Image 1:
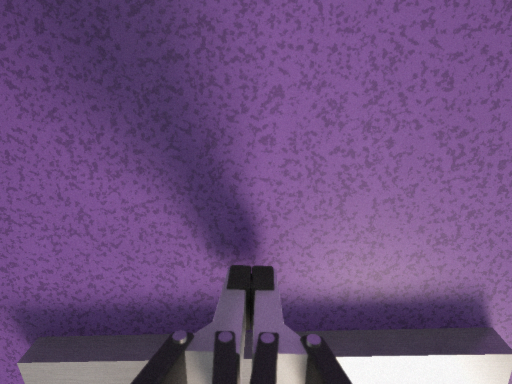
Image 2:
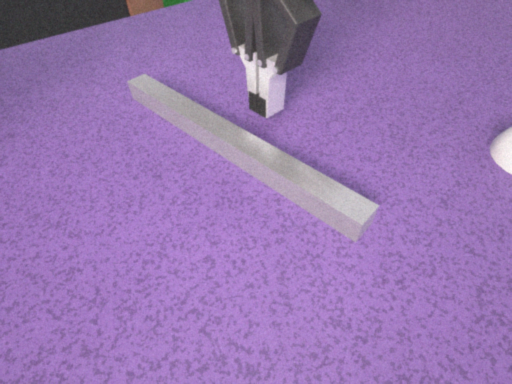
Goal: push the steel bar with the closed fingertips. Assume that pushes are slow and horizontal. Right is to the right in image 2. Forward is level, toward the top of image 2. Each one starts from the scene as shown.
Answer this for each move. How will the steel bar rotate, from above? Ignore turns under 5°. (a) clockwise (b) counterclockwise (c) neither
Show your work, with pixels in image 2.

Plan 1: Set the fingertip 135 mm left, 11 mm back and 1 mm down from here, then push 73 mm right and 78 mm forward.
Center of mass: (226, 138)
Path: (105, 119) to (202, 72)
Looking along the push, its line passes 93 mm left of the center of mass.
Pushing on the left turns it clockwise.
Answer: a

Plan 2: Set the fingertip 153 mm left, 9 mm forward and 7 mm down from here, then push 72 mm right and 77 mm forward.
Center of mass: (226, 138)
Path: (94, 112) to (186, 69)
Looking along the push, its line passes 120 mm left of the center of mass.
Pushing on the left turns it clockwise.
Answer: a
